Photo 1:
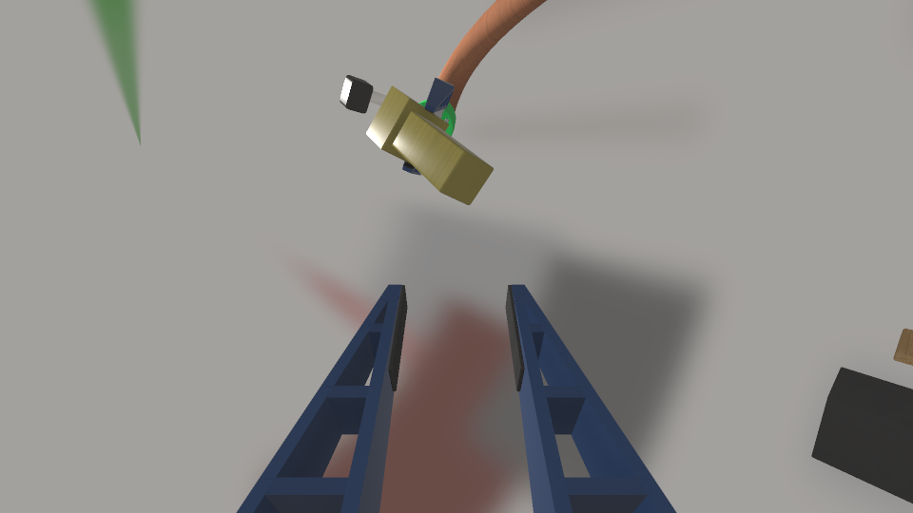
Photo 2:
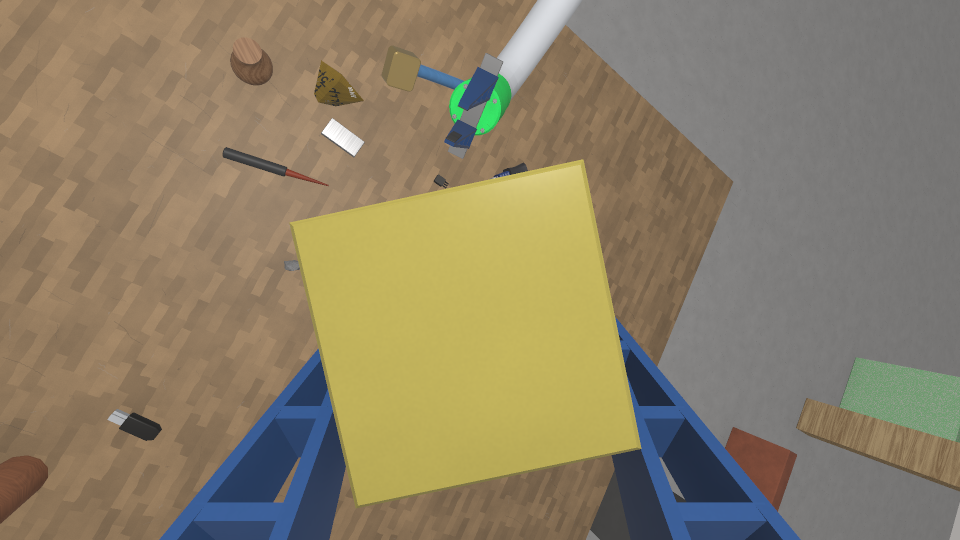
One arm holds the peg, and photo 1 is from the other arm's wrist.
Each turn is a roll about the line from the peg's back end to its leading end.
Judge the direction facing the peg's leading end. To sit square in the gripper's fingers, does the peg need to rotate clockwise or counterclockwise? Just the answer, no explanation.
counterclockwise
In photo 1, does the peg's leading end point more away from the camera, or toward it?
toward
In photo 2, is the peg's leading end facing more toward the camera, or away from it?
away
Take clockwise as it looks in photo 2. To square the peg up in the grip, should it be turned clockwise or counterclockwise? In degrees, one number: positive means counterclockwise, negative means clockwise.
-12
